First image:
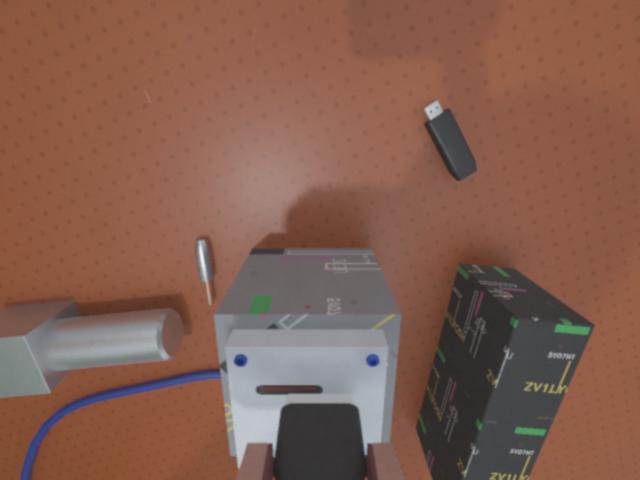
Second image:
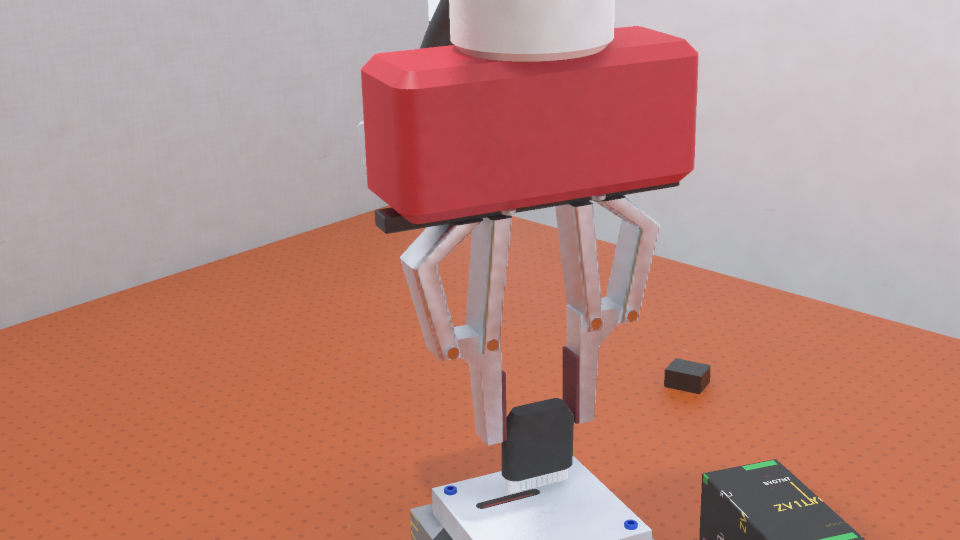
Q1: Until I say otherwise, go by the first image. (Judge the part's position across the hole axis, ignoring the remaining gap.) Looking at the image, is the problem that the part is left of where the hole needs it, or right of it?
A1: It's right of it.
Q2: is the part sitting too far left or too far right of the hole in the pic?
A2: too far right
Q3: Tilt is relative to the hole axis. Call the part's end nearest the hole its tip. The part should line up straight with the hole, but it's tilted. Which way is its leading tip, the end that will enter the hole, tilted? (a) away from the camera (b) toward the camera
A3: b
